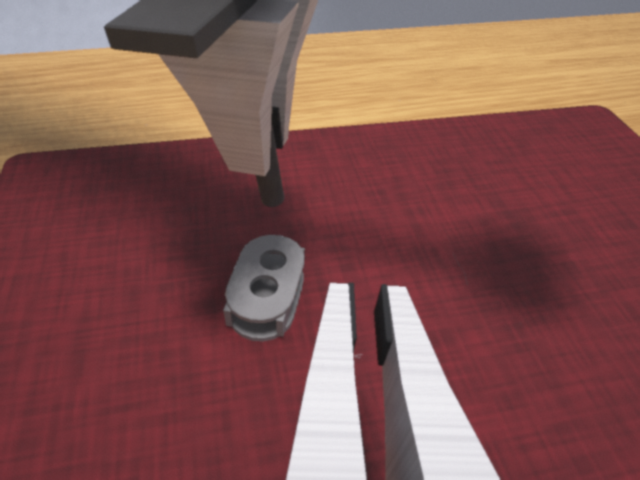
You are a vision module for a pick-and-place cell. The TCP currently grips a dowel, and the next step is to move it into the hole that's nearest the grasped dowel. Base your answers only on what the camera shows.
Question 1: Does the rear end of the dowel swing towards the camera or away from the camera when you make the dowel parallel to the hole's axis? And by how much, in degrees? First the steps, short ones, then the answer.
If it were straight, the dowel would be seen about 48° from end-on
It's seen about 40° from end-on
Its rear end leans 48 - 40 = 8° towards the camera, so its tip points away from the camera
Final answer: away, 8°
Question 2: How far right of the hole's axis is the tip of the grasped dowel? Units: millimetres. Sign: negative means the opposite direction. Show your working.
Tip at (272, 197), hole at (273, 259)
Gap along the axis ≈ 38.5 mm
Pushed straight in, it lands at (274, 258)
Its miss has a component of 1.5 px right
Scale that way ≈ 2.11 px/mm
Offset = 1.5 / 2.11 = 0.7 mm
Final answer: 0.7
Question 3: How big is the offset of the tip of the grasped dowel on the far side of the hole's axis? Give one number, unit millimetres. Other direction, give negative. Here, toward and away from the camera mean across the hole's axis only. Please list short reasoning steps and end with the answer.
Tip at (272, 197), hole at (273, 259)
Gap along the axis ≈ 38.5 mm
Pushed straight in, it lands at (274, 258)
Its miss has a component of 1.3 px away from the camera
Scale that way ≈ 1.58 px/mm
Offset = 1.3 / 1.58 = 0.8 mm
Final answer: 0.8
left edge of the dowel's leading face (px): (261, 199)
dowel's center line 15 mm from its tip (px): (267, 173)
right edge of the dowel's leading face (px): (284, 196)
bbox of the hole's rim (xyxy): [259, 249, 286, 270]
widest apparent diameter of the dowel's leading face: 24 px
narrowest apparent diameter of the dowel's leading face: 18 px
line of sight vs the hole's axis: 41°
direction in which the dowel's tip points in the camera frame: [0.05, 0.57, 0.82]
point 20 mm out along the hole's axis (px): (272, 230)
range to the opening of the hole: 23.9 cm
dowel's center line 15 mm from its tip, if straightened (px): (271, 169)
